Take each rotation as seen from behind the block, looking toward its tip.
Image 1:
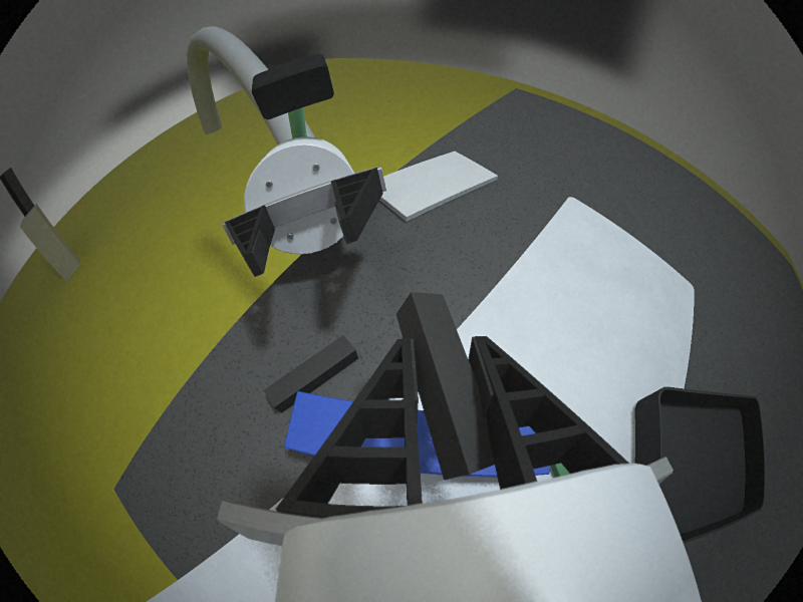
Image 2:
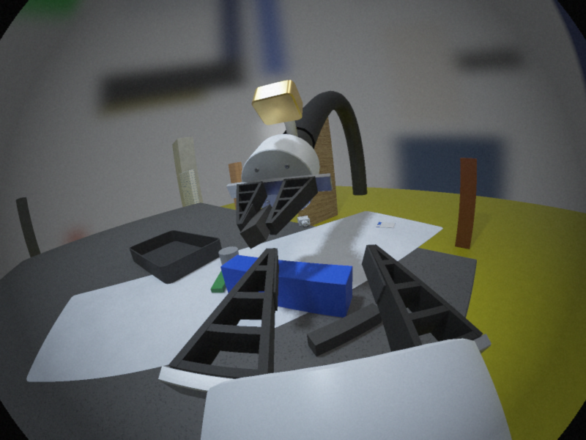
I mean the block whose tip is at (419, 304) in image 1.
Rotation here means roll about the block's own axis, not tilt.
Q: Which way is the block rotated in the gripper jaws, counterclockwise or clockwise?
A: Clockwise

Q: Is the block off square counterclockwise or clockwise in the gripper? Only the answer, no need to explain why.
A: Clockwise
